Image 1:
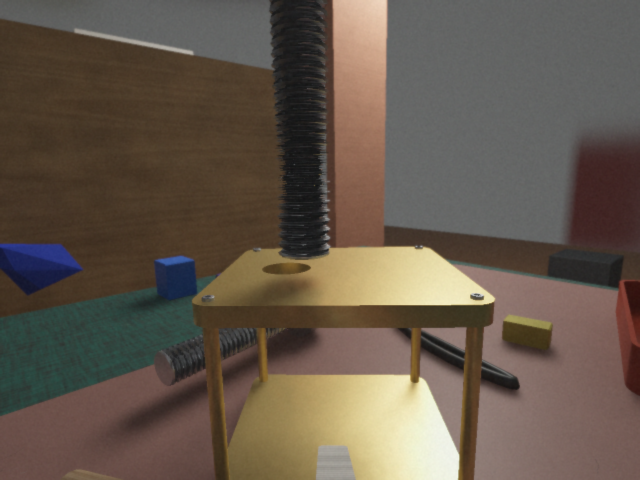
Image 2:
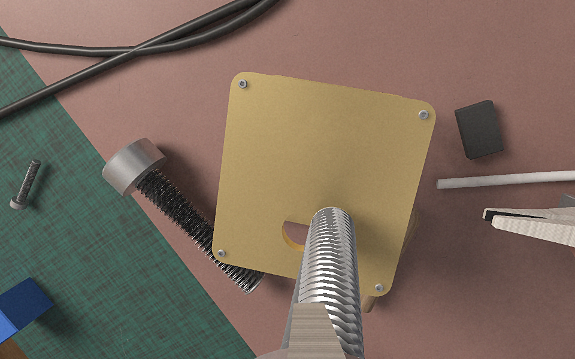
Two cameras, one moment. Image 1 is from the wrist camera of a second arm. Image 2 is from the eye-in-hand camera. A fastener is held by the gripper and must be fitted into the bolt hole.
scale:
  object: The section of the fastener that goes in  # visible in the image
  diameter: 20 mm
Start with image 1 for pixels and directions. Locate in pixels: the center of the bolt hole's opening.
[286, 268]
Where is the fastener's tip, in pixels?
[304, 254]
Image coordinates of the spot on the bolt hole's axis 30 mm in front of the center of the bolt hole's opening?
[283, 196]
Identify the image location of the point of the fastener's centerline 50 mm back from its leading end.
[301, 116]
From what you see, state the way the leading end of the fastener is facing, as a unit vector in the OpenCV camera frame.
[0.02, 0.98, 0.19]
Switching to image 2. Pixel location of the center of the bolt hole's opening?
[302, 231]
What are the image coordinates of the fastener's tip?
[332, 226]
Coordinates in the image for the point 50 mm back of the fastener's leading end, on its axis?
[327, 283]
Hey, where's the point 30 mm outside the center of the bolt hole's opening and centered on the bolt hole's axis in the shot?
[295, 260]
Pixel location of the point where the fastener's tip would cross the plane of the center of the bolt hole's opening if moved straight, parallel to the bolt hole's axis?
[332, 220]
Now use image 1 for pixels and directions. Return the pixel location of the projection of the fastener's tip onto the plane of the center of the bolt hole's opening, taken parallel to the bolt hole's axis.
[305, 275]
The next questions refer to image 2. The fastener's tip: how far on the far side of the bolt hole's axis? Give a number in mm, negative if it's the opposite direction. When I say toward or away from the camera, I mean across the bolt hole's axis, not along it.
-8.6
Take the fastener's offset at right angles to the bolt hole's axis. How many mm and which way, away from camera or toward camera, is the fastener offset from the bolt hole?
8.6 mm toward the camera.
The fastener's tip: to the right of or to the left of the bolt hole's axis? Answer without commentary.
Right
